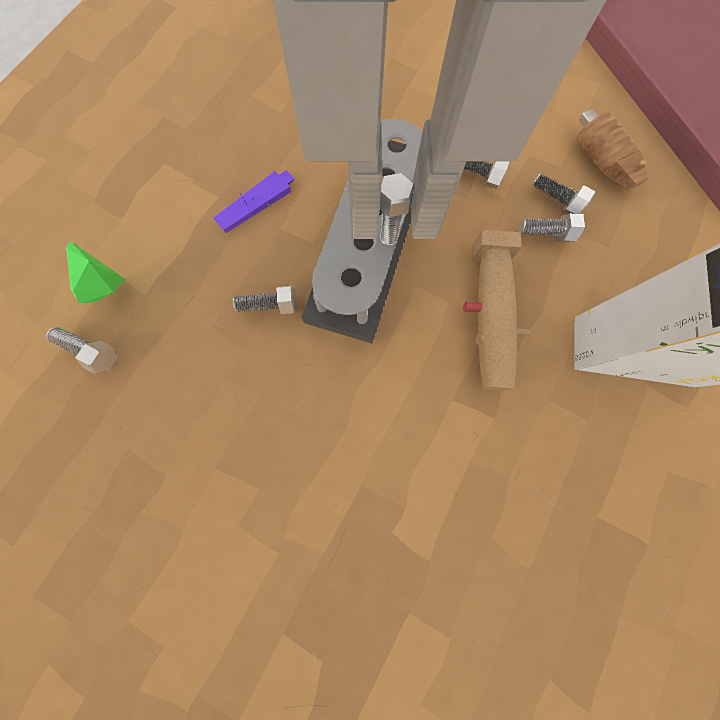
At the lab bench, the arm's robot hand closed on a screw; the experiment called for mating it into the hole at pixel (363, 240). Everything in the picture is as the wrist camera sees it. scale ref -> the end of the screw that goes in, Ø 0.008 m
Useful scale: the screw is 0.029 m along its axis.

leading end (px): (389, 238)
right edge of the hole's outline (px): (373, 241)
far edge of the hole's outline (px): (364, 231)
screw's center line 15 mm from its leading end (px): (392, 214)
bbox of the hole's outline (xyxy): [353, 231, 373, 249]
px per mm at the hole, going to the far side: 2.0
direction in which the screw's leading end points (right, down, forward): [0.00, 0.26, 0.97]

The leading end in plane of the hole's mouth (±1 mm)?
yes
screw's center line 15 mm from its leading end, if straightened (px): (392, 215)
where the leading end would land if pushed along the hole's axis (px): (388, 238)

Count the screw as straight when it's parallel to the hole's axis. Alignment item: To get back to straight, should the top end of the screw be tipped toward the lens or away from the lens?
The top end should be tipped 2.6° toward the lens.

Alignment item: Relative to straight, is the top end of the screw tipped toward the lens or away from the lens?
The top end is tipped 2.6° away from the lens.

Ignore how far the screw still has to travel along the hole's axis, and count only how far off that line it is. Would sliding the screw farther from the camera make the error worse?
Yes

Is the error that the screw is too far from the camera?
Yes
